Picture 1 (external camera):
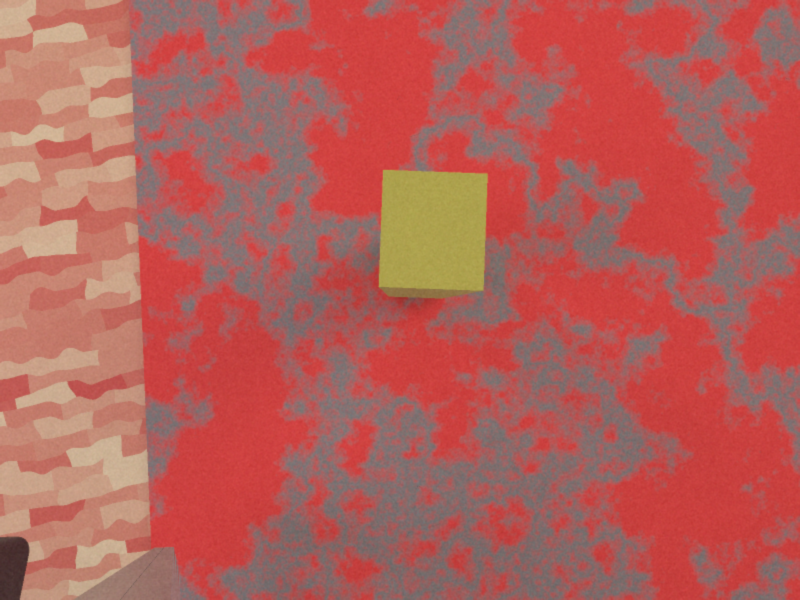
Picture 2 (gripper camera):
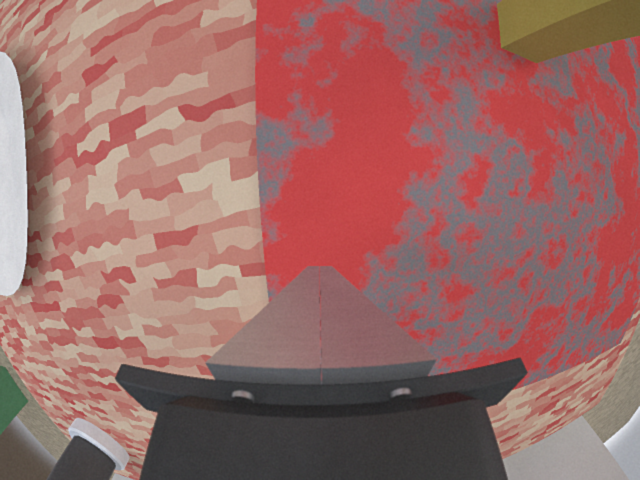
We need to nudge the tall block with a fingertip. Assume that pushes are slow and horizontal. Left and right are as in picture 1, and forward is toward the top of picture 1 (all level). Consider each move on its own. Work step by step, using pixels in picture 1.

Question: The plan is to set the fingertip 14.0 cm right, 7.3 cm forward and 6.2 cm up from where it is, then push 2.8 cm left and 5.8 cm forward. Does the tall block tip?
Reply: Center of mass: (422, 255)
Path: (519, 433) to (429, 245)
The push is 9.9 cm up, and the edge of the base is 1.8 cm past the center of mass.
Tipping takes table friction over about 0.2, and most tables have more.
Answer: Yes

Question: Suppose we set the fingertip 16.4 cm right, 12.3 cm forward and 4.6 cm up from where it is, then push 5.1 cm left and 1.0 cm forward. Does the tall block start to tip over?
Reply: Center of mass: (422, 255)
Path: (576, 276) to (428, 246)
The push is 8.3 cm up, and the edge of the base is 1.5 cm past the center of mass.
Tipping takes table friction over about 0.2, and most tables have more.
Answer: Yes.
